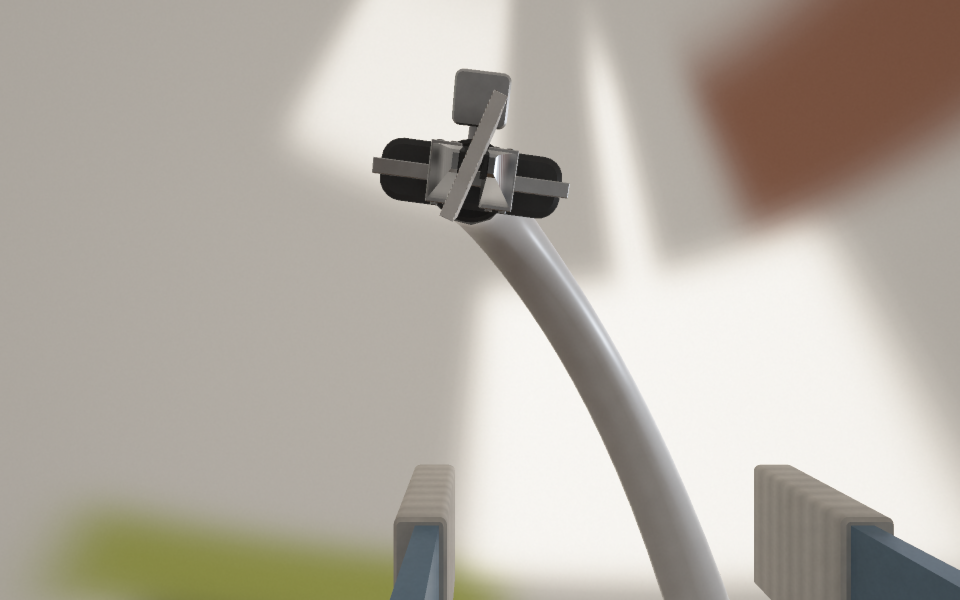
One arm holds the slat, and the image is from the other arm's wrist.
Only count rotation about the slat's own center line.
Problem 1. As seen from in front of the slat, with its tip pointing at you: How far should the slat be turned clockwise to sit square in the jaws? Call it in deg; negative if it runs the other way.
-17

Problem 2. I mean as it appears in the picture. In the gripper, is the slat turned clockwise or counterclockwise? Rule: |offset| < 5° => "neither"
Clockwise

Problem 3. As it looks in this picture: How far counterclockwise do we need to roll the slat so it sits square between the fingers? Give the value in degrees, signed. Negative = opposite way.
17

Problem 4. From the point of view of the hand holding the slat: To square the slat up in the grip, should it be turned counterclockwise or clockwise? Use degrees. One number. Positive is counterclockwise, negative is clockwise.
-17
